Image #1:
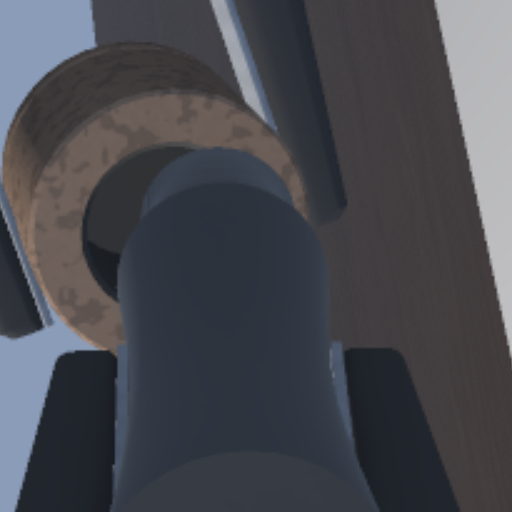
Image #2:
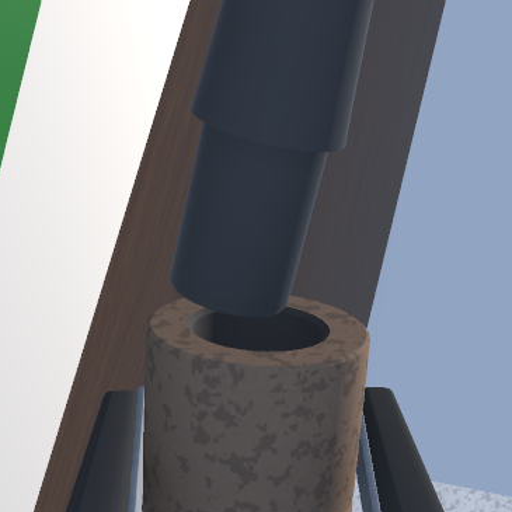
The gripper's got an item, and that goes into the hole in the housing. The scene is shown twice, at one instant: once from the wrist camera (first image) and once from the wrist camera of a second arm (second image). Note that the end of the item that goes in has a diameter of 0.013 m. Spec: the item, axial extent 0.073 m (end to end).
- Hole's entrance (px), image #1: x=171, y=231
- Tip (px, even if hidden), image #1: x=217, y=221
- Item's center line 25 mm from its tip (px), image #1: x=225, y=311
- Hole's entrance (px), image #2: x=258, y=325
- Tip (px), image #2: x=227, y=292
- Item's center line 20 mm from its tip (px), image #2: x=272, y=109
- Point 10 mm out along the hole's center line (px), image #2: x=264, y=236
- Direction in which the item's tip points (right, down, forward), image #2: [-0.22, 0.88, 0.43]
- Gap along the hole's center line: 4 mm
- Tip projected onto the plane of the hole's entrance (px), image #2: x=225, y=326
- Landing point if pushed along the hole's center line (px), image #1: x=208, y=209
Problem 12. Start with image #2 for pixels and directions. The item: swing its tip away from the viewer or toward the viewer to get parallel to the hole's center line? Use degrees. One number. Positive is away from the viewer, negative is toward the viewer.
-2.3
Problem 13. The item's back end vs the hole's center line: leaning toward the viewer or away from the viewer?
Toward
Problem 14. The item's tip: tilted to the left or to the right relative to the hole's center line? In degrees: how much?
Left, 9.8°
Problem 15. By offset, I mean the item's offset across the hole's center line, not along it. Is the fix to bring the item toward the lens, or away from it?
Away from the lens, 1 mm.
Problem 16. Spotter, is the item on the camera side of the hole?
Yes
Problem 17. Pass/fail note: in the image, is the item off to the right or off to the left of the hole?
Off to the left
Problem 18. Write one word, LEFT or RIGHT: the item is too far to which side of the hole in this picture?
LEFT
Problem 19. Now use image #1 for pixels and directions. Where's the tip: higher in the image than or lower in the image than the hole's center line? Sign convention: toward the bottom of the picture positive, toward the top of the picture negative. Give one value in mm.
-2
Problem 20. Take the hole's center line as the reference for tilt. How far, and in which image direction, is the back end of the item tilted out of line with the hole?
10.0° to the left
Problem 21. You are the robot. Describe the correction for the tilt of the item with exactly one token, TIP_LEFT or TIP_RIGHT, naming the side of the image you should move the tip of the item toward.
TIP_LEFT
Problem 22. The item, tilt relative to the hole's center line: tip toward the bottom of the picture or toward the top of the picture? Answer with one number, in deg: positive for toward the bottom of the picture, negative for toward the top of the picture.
-0.3
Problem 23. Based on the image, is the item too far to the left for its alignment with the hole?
No
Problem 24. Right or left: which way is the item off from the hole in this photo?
It's off to the right.
